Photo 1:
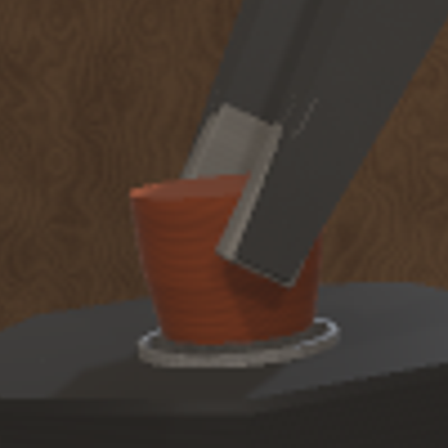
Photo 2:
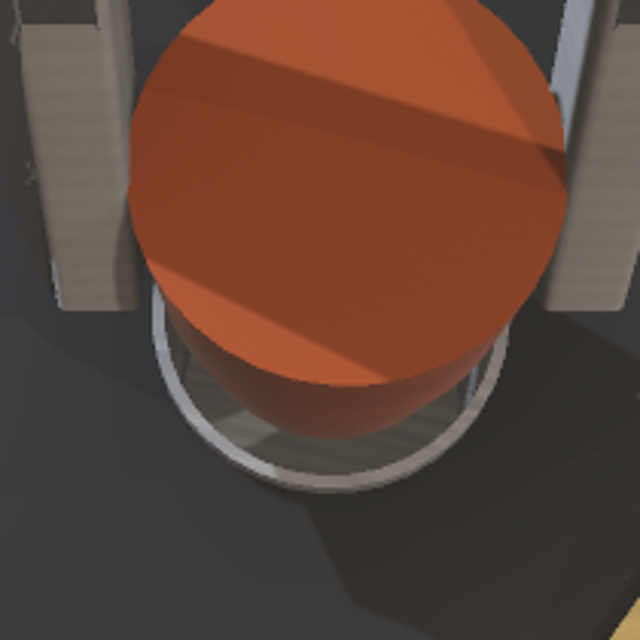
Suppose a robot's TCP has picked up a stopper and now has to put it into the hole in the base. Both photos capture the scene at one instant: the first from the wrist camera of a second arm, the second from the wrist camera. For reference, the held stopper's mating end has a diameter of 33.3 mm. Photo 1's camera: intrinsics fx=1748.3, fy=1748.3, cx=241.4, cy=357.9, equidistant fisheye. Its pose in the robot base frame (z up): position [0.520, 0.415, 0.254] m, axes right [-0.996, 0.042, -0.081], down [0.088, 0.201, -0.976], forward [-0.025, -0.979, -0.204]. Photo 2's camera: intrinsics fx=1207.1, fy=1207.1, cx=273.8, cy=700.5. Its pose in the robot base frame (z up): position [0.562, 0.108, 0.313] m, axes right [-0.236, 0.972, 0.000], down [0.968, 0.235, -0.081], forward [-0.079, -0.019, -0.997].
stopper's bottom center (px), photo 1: (238,328)
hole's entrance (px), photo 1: (237,335)
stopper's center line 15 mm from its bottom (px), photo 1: (231,246)
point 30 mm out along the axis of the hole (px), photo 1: (224,171)
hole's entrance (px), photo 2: (330,312)
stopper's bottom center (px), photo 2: (331,305)
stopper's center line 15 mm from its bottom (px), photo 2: (339,236)
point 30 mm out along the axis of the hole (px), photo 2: (348,156)
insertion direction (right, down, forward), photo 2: [0.00, 0.08, 1.00]
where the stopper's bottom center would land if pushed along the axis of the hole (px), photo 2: (330,310)
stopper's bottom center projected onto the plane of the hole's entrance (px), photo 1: (238,334)
